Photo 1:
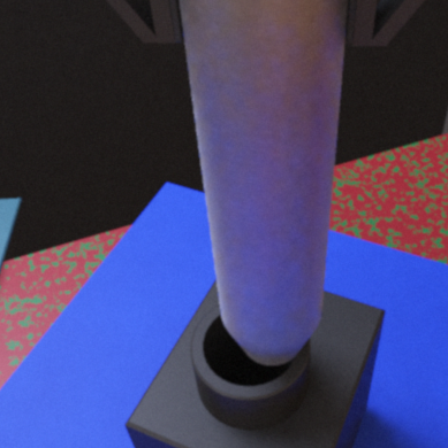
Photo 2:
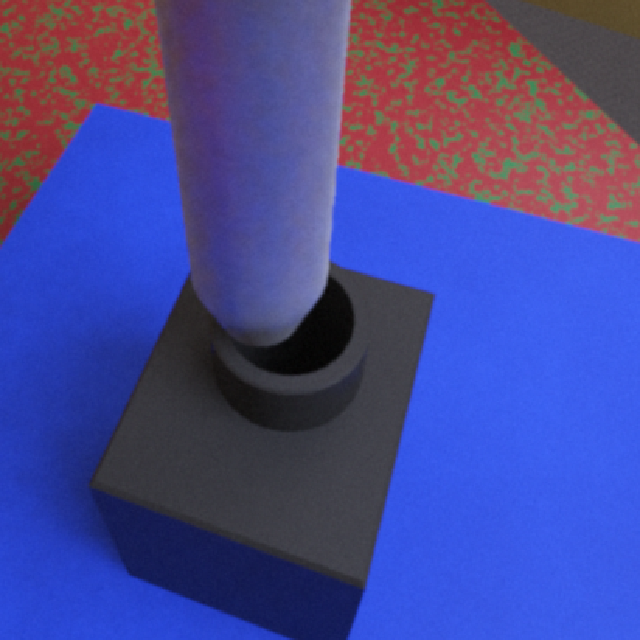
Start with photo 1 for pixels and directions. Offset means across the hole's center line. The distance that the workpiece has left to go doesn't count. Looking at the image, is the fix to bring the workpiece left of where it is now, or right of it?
The fix is to bring it left.

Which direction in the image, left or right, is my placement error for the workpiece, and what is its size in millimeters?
Right, 4.1 mm

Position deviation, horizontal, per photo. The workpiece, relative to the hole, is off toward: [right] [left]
Right
